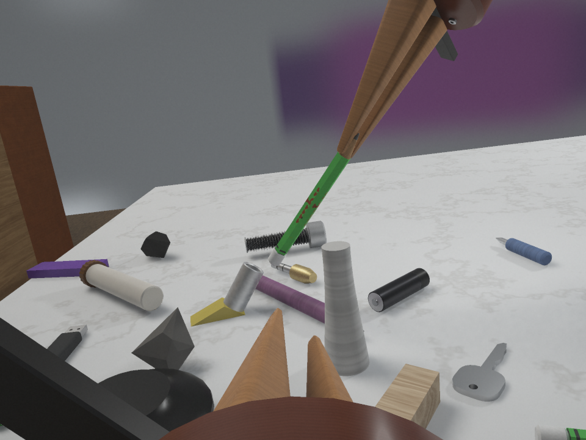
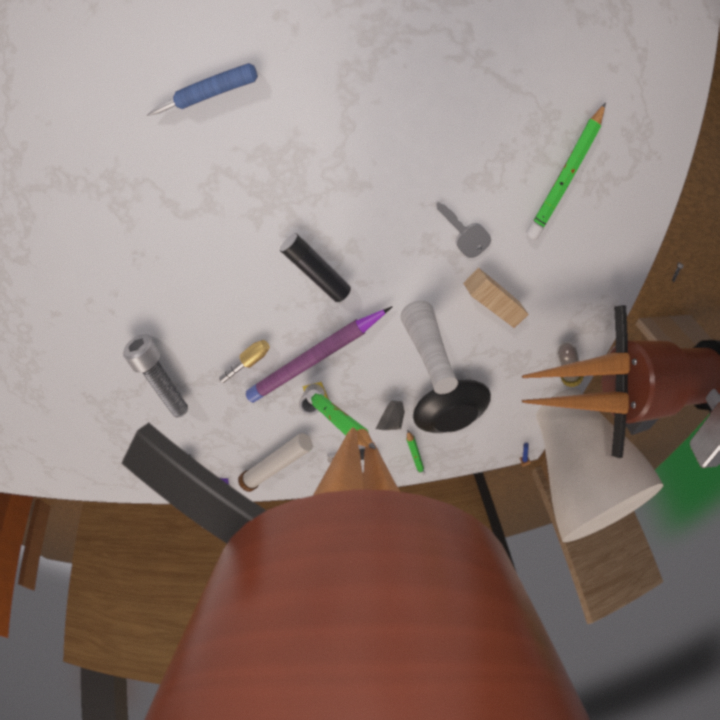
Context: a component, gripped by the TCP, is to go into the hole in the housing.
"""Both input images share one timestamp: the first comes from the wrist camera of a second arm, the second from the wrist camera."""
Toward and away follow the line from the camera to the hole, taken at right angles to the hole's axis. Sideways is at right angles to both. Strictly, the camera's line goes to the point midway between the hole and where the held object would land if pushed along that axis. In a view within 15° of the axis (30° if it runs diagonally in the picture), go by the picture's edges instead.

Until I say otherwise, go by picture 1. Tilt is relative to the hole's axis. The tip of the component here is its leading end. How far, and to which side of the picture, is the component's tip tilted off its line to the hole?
5° to the left
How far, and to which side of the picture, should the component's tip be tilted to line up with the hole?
5° to the right
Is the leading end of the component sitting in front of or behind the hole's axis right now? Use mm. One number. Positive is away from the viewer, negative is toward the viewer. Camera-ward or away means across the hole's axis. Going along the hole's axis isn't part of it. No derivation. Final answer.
-3
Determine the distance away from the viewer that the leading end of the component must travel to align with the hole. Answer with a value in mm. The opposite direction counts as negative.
+3
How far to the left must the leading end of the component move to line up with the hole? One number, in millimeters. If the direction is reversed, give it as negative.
+10
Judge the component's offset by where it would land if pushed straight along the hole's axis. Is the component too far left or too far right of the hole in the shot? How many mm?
Right, 10 mm
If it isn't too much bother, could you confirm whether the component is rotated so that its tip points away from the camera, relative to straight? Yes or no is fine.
Yes
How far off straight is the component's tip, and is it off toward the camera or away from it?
21°, away from the camera
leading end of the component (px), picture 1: (273, 262)
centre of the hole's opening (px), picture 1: (253, 267)
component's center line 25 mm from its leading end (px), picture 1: (290, 235)
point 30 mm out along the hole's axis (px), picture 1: (273, 229)
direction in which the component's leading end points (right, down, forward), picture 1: [-0.49, 0.75, 0.45]
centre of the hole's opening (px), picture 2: (309, 405)
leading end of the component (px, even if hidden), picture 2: (312, 396)
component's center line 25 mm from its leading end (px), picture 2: (322, 404)
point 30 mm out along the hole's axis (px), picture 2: (303, 419)
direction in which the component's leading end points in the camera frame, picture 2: [-0.36, -0.11, 0.93]
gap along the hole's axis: 10 mm
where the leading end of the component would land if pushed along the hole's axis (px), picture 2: (314, 391)
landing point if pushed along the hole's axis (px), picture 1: (266, 275)
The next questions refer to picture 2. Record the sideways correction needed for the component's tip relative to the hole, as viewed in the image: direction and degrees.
Right, 18°
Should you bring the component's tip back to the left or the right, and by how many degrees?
The right, 18°
